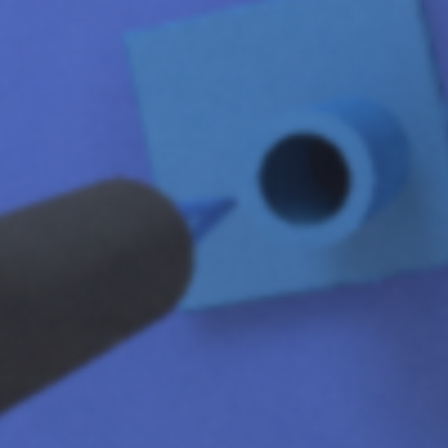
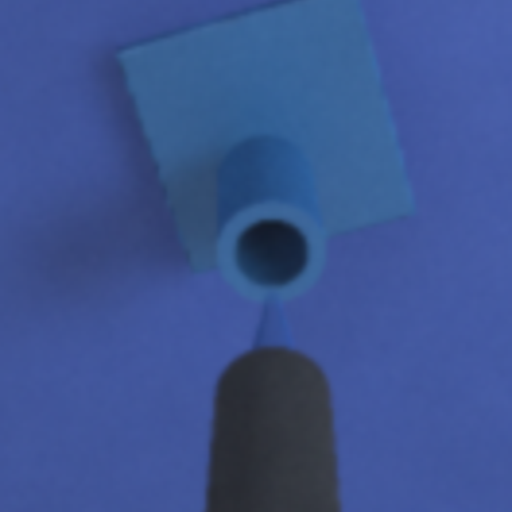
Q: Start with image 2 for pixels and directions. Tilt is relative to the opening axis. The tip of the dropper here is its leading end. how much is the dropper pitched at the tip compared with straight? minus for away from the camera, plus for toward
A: -3°

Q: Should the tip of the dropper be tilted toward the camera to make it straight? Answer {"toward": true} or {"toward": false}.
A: {"toward": true}

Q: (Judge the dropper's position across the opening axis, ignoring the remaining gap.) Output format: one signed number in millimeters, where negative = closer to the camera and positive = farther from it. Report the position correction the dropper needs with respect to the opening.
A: 4.4

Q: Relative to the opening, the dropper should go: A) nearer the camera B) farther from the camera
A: B

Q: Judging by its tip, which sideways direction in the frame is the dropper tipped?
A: Right
